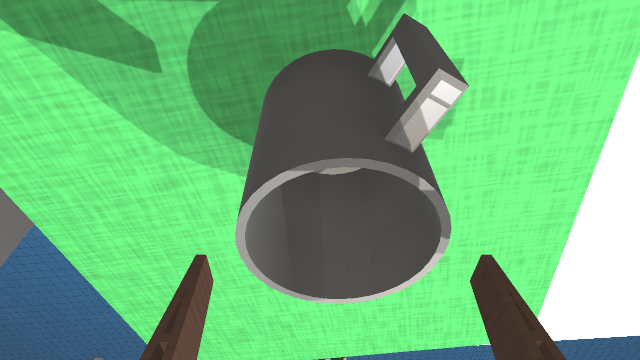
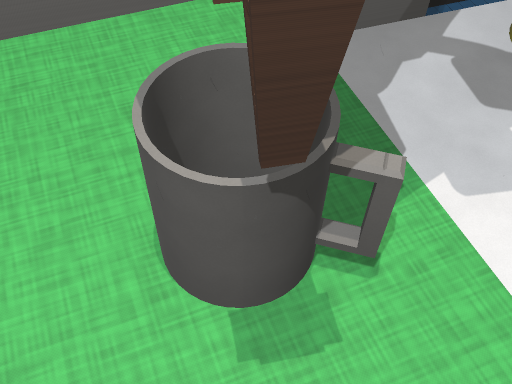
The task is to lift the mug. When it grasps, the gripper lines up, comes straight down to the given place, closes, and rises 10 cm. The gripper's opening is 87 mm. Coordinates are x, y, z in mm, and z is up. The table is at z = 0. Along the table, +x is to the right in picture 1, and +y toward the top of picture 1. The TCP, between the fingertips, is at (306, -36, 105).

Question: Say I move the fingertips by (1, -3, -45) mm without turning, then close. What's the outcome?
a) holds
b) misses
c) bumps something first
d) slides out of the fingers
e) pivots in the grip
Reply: a

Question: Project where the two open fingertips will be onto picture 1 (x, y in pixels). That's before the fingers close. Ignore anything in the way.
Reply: (236, 186) and (440, 186)

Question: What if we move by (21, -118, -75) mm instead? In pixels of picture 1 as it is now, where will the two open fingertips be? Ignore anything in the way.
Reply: (297, 285) and (424, 285)

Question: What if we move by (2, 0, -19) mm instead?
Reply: (227, 225) and (464, 226)

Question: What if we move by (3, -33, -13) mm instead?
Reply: (238, 293) and (450, 293)

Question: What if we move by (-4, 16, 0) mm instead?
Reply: (186, 234) and (476, 234)
